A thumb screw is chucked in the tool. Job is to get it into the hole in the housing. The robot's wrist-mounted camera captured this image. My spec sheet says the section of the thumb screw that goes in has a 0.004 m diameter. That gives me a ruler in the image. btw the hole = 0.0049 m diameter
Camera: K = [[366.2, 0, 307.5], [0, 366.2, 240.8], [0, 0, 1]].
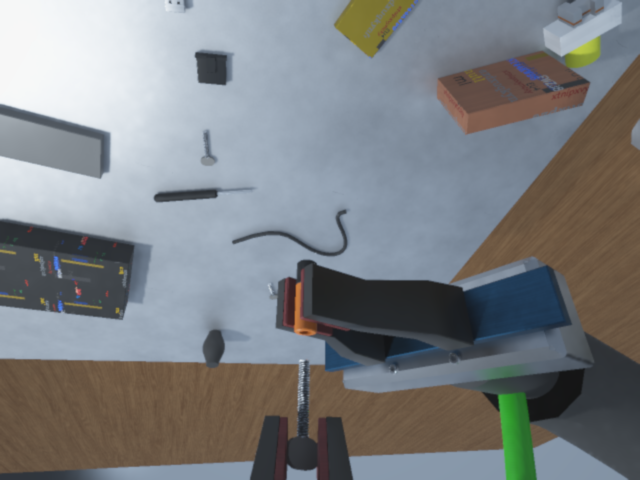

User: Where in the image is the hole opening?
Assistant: [305, 332]

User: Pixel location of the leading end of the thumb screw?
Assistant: [304, 361]

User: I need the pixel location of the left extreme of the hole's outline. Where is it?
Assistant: [299, 332]

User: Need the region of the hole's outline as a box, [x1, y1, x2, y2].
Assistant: [299, 331, 312, 334]

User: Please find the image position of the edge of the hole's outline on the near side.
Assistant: [305, 331]

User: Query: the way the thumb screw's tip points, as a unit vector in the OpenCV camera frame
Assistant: [0.02, -0.77, 0.63]

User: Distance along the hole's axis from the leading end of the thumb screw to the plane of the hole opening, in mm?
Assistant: 9.8 mm

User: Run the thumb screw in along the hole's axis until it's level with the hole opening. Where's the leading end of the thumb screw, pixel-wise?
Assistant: [305, 334]

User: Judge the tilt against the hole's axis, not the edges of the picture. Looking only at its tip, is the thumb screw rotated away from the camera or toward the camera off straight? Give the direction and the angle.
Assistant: Away from the camera, 10°

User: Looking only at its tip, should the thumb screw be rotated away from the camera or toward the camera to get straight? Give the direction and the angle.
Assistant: Toward the camera, 10°

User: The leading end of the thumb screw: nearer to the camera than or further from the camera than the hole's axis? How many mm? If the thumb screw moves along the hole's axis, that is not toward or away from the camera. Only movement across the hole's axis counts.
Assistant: 1.9 mm further

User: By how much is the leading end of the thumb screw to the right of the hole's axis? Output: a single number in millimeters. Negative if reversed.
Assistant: -0.2
